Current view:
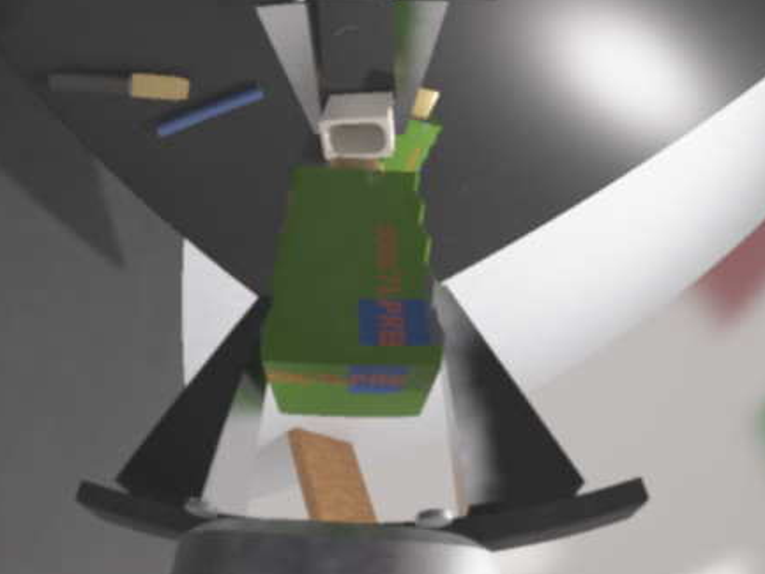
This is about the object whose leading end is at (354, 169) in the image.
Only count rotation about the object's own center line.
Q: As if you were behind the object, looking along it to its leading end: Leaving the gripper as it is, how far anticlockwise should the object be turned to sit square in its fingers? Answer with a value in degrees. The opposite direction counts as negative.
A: 9
